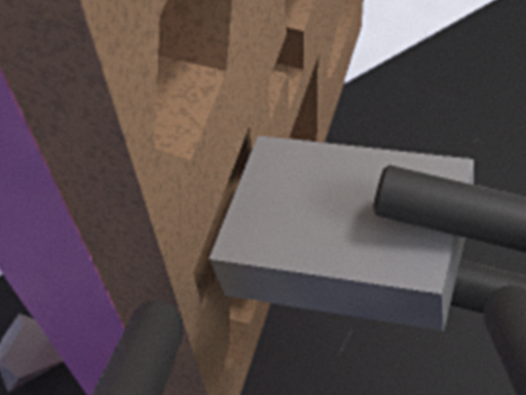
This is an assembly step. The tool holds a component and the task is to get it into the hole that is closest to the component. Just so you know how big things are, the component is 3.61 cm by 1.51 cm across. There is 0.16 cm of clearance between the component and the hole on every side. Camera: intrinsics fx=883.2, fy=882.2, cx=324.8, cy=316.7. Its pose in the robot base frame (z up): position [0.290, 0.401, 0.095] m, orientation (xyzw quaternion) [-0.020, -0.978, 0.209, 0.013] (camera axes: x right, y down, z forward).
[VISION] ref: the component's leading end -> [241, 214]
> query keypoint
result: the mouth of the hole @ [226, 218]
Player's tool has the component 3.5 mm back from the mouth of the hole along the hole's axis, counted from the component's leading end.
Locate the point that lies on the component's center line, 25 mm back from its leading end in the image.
[343, 228]
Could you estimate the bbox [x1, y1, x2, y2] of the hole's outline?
[194, 128, 253, 307]
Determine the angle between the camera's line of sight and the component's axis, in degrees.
69
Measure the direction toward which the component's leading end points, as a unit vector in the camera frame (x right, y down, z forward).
[-0.95, -0.16, 0.25]
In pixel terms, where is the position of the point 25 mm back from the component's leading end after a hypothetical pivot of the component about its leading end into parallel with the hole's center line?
[344, 240]
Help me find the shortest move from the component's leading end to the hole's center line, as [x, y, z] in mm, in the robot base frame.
[0.5, 1.5, -0.6]
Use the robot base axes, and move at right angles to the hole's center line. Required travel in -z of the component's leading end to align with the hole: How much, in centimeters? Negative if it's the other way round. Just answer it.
+0.1
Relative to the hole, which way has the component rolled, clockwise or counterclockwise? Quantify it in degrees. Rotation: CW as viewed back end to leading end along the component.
4° clockwise
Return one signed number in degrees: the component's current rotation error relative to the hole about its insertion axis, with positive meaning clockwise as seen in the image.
4
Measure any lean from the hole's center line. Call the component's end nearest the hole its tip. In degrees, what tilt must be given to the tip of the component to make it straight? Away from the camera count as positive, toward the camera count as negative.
-9°
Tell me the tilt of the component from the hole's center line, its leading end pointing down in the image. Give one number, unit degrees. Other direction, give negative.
+6
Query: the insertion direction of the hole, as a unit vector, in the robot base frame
[0.95, -0.31, 0.00]
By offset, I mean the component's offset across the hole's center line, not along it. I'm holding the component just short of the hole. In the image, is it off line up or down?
up
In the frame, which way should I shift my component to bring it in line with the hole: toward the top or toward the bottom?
bottom
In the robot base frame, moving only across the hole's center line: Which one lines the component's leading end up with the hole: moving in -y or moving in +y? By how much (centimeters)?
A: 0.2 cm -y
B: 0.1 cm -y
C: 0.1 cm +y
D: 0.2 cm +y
D
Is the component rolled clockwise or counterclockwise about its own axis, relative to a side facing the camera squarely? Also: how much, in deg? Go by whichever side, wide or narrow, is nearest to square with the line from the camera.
35° clockwise
